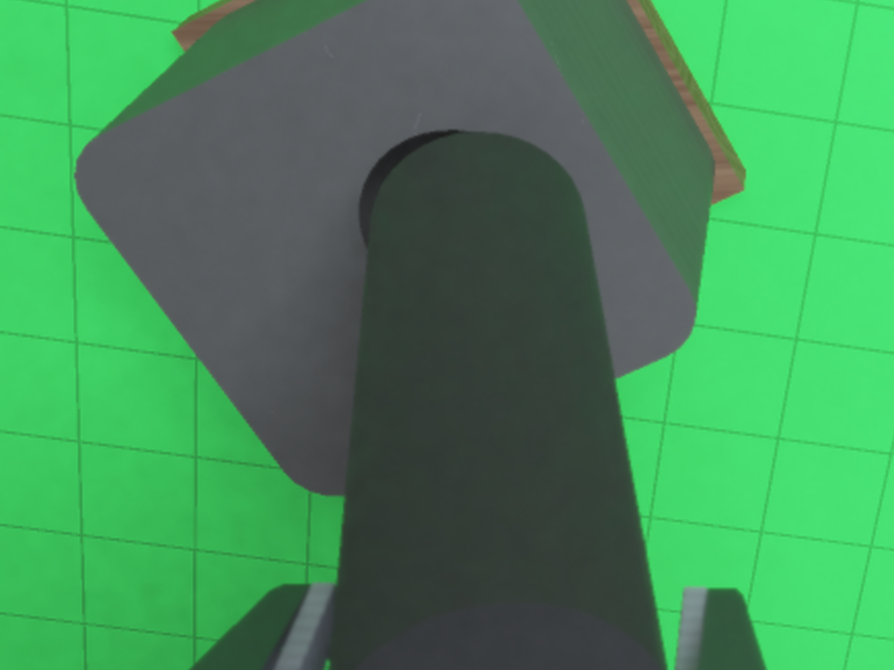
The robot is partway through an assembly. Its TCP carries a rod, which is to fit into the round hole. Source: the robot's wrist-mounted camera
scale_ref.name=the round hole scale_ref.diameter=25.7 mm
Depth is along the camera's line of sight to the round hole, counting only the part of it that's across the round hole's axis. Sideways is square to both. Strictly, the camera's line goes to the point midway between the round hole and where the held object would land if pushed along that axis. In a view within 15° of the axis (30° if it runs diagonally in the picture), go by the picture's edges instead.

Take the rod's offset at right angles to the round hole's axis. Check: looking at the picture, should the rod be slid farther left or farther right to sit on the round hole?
Farther left
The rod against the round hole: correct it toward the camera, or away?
away
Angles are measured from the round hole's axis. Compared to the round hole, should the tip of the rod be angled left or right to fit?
Right.
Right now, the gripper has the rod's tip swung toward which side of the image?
Left
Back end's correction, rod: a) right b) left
b
